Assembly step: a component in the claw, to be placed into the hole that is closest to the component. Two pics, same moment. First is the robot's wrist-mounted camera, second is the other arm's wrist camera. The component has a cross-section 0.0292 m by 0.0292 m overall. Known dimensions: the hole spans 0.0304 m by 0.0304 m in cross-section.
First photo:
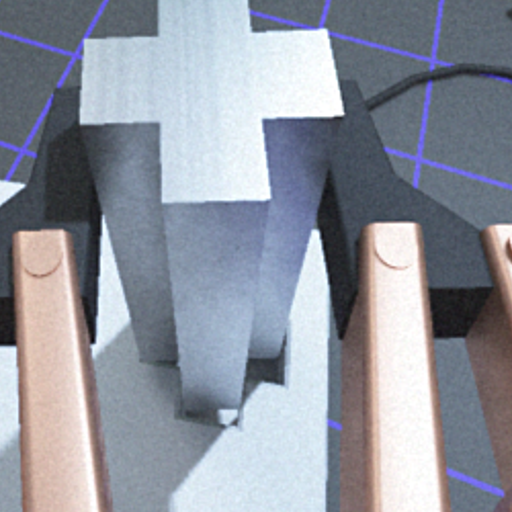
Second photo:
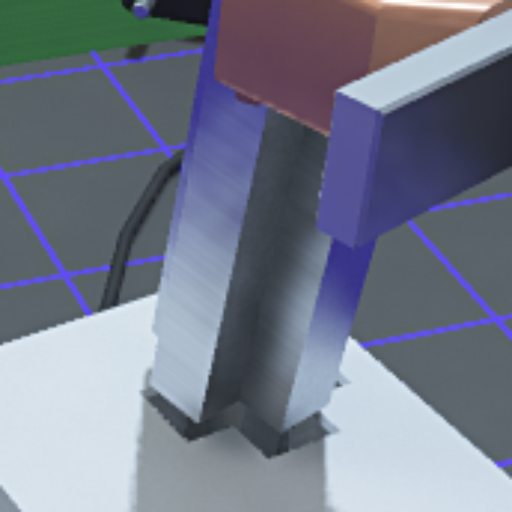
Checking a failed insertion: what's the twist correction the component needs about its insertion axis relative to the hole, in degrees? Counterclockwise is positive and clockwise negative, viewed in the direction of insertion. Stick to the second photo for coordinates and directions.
-11°
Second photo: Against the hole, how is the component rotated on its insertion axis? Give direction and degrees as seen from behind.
Anticlockwise 11°
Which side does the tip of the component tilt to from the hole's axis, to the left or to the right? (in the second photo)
left
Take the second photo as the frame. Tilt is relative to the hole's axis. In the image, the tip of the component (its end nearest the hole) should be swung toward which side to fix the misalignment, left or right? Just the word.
right
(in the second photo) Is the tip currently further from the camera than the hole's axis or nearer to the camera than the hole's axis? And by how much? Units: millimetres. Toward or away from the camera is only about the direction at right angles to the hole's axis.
nearer, 1.3 mm
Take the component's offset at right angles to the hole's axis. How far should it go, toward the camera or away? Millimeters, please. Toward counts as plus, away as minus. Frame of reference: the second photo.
-1.3 mm
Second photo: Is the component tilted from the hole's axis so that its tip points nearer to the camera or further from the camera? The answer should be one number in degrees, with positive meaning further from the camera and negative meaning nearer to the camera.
3
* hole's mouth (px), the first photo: [216, 340]
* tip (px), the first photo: [208, 330]
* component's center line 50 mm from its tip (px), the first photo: [207, 249]
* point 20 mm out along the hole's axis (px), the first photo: [218, 305]
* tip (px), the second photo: [238, 367]
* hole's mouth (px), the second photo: [245, 387]
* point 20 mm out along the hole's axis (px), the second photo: [261, 288]
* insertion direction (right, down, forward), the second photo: [0.00, 0.74, 0.67]
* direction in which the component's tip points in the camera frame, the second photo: [-0.03, 0.69, 0.72]
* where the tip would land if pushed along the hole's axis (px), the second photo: [234, 391]
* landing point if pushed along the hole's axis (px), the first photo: [207, 338]
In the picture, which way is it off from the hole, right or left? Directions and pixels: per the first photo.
left
